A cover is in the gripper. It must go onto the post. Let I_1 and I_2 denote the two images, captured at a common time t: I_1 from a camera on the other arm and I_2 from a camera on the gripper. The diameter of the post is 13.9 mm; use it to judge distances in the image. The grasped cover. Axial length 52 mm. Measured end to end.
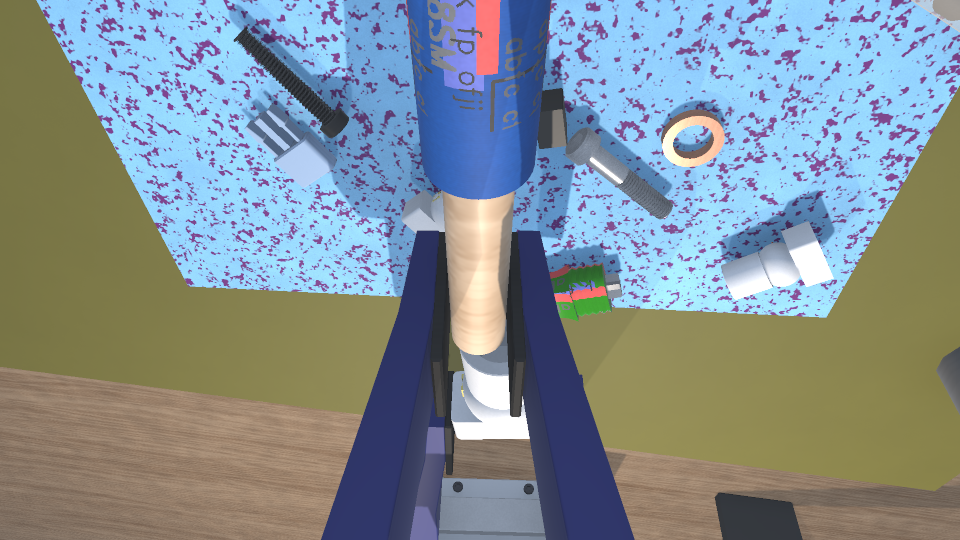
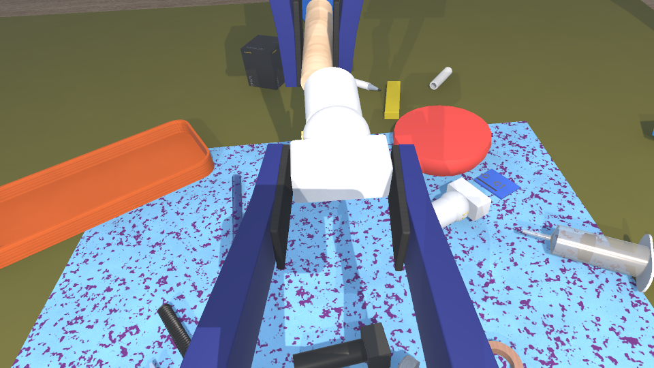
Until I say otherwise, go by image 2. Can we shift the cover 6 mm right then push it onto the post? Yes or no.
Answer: No. That move goes the wrong way. Tilt the cover's tail end 4° left, pivoting on its leading end. Move the cover 6 mm left. Then slide it straight on.
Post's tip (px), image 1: (478, 331)
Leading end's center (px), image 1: (500, 337)
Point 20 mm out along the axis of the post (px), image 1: (478, 367)
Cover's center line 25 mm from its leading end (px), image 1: (504, 378)
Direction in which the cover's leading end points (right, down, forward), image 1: [-0.07, -0.58, -0.81]
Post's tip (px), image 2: (316, 82)
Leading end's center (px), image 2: (330, 88)
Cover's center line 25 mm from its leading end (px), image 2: (335, 130)
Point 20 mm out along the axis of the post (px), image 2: (315, 114)
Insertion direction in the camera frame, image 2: [0.01, -0.78, 0.63]
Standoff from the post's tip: 4 mm
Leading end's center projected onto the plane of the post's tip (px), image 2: (330, 83)
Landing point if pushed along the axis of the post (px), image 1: (500, 330)
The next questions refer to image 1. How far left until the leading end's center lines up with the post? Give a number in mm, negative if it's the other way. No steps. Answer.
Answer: 6
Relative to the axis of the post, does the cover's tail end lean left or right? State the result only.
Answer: Right
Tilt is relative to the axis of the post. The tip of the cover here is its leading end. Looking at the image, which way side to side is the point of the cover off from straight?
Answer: Left
